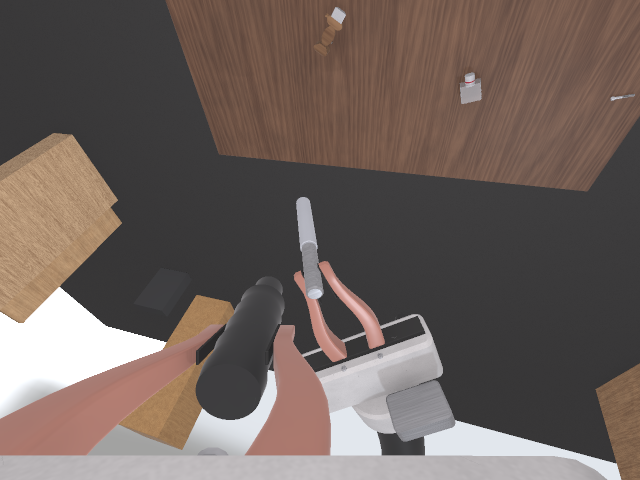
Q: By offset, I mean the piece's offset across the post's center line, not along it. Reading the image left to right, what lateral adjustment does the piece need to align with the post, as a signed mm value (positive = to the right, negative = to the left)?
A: +29.0 mm

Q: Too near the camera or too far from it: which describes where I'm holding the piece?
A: Too near the camera.

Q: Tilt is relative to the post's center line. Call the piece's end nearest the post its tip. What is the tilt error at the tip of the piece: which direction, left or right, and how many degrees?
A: Right, 6°

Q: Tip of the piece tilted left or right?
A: Right

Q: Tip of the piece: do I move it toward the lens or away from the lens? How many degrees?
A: Toward the lens, 21°

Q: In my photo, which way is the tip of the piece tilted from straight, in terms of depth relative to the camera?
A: Away from the camera

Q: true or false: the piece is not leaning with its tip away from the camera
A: false
